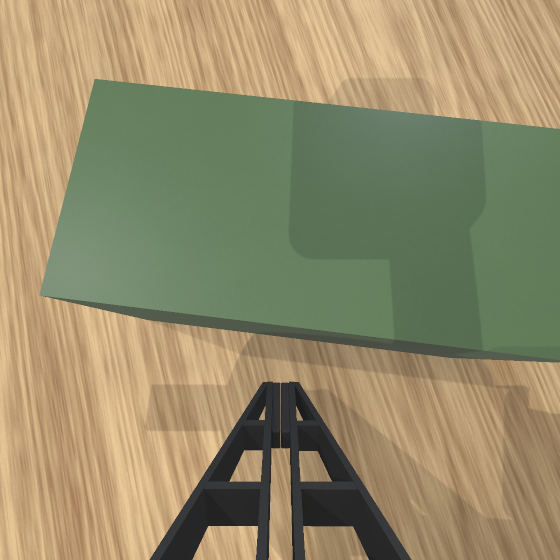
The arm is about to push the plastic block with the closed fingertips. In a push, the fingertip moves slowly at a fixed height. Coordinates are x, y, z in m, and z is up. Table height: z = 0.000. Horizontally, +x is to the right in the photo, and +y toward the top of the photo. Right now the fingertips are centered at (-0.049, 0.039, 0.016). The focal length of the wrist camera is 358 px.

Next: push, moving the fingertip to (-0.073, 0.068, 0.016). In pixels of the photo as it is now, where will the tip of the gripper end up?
(205, 298)

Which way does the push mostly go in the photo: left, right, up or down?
up

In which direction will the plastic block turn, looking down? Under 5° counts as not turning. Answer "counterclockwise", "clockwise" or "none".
clockwise
